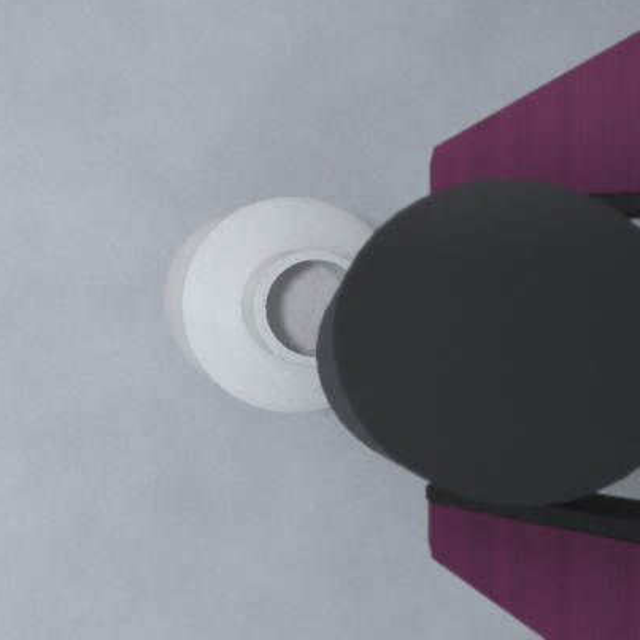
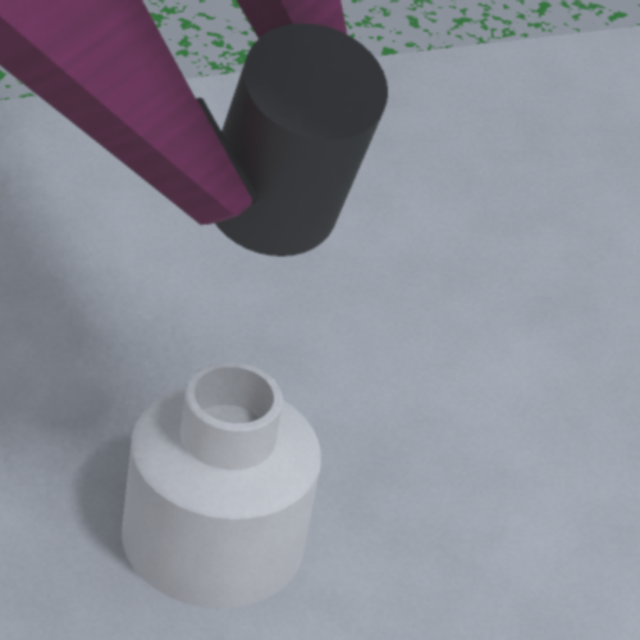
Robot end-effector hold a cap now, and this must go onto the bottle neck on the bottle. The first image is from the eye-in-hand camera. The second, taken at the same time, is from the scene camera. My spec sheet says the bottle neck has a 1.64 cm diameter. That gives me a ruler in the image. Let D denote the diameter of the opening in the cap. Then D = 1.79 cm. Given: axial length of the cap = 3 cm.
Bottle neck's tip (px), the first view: (315, 308)
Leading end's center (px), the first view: (435, 356)
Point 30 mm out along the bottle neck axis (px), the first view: (393, 320)
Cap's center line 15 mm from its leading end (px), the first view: (464, 349)
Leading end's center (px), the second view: (270, 200)
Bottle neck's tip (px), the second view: (234, 394)
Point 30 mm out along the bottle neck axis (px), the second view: (254, 260)
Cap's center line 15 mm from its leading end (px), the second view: (292, 142)
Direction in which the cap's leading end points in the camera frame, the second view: [-0.17, 0.51, 0.84]
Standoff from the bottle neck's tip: 40 mm
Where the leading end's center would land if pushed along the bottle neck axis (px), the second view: (242, 384)
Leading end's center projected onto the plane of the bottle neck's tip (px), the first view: (317, 329)

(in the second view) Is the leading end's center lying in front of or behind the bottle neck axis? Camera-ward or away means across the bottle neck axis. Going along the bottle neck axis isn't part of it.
Behind

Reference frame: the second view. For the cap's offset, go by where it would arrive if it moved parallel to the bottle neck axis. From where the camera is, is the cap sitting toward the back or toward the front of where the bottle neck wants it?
back

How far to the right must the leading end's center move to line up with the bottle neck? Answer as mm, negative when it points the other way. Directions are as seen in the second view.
-1

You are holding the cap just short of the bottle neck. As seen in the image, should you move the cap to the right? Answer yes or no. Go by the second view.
No

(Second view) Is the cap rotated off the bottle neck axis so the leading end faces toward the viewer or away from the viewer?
Away
